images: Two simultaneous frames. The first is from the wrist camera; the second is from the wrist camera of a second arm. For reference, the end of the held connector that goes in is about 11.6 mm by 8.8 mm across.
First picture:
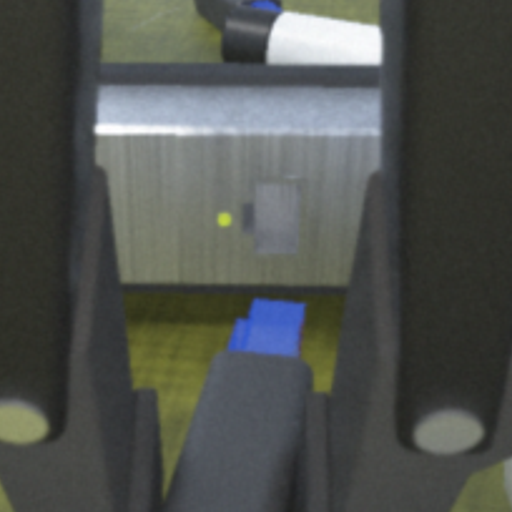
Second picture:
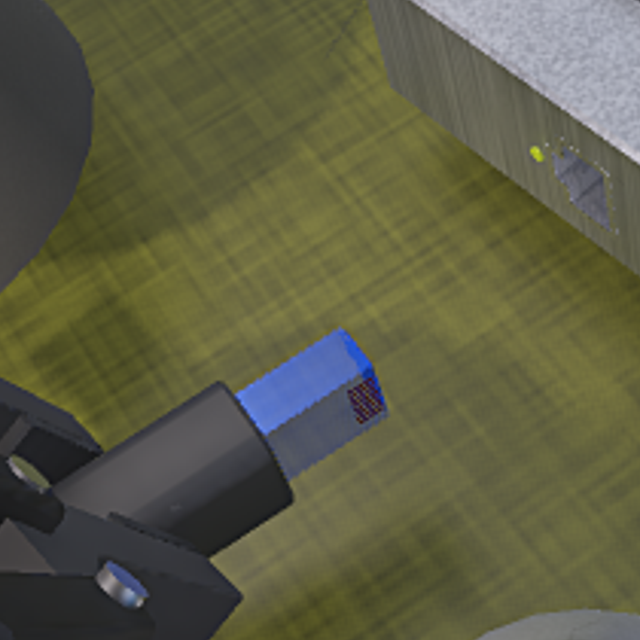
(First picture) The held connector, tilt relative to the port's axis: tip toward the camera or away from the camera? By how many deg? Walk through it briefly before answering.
If it were straight, the held connector would be seen about 33° from end-on
It's seen about 32° from end-on
Its tail end leans 33 - 32 = 1° toward the camera, so its tip points away from the camera
Final answer: 1° away

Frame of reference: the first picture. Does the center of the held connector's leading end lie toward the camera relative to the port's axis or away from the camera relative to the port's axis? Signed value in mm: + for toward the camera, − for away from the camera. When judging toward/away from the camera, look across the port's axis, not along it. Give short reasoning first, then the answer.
The first picture: tip at (277, 338), port at (277, 219)
The second picture: tip at (366, 371), port at (586, 188)
Let g be the gap along the axis, d the offset away from the first picture's camera, and s the offset to the right in the first picture
s ≈ -0.6 mm
In the first picture it looks 15.4 mm out along the axis: 0.44 g + 0.9 d = 15.4
In the second picture it looks 33.3 mm out along the axis: 0.93 g + 0.31 d - 0.21 s = 33.3
Solving: g = 35.8 mm, d = -0.4 mm
Final answer: 0.4

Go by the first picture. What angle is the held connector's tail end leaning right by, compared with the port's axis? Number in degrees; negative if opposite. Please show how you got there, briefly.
Tip at (277, 338)
30 mm back along its center line: (240, 478)
If it were straight, that would be at (282, 483)
The difference has a component of 41.1 px left
At about 8.83 px/mm, that's 41.1 / 8.83 = 4.7 mm
Its tail end leans asin(4.7 / 30) = 9° that way, so its tip points right
Final answer: -9
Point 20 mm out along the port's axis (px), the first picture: (279, 282)
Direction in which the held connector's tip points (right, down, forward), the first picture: [0.19, -0.65, 0.73]
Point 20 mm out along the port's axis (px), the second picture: (469, 290)
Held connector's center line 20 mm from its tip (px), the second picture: (223, 463)
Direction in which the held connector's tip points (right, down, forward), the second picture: [0.79, -0.51, 0.34]
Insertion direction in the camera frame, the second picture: [0.68, -0.61, 0.41]
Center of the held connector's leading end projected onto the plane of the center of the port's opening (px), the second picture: (582, 183)
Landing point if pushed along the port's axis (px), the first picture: (273, 216)

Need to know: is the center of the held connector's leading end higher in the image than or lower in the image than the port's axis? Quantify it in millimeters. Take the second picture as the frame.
0.9 mm higher

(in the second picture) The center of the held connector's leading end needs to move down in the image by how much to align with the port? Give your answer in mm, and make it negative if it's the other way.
0.9
